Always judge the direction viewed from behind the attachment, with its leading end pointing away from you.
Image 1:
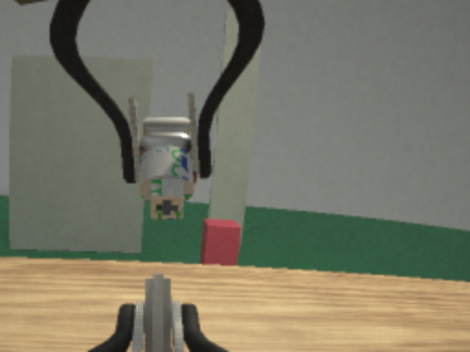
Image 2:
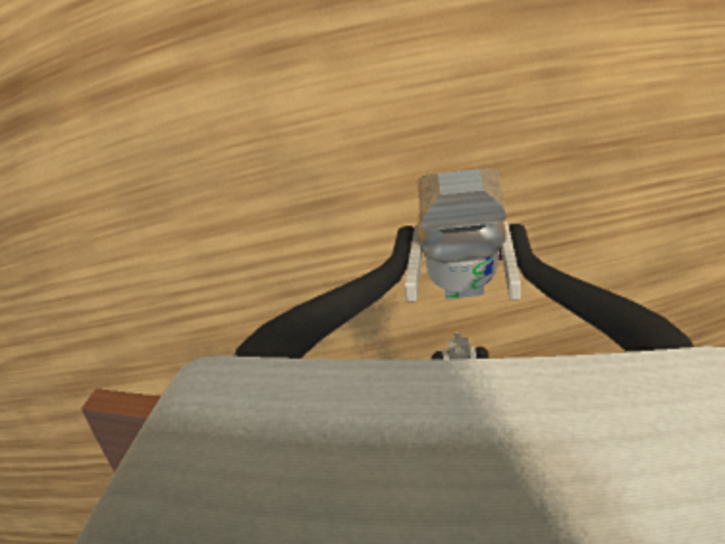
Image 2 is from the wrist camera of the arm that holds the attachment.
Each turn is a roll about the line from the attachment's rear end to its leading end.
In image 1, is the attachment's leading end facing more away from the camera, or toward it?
Toward
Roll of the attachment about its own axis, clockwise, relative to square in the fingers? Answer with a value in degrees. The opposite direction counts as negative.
-6
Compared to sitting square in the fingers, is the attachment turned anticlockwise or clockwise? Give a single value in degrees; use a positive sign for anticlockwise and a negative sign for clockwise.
6
